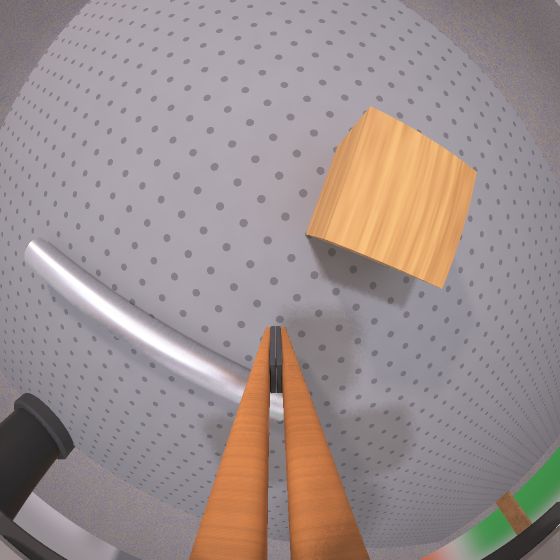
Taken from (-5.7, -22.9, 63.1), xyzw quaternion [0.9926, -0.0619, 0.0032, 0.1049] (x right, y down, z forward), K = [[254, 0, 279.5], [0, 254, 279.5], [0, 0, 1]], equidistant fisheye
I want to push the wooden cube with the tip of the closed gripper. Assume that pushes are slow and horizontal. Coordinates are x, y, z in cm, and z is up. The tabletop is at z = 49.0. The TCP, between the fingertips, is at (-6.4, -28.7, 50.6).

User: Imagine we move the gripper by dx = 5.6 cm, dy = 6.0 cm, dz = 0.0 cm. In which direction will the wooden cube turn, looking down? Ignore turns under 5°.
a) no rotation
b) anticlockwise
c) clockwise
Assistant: a

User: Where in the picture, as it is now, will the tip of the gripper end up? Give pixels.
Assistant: (369, 215)

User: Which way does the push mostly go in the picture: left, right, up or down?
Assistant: up

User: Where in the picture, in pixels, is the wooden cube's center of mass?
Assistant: (385, 203)

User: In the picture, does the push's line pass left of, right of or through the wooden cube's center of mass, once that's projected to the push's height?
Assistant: Through it
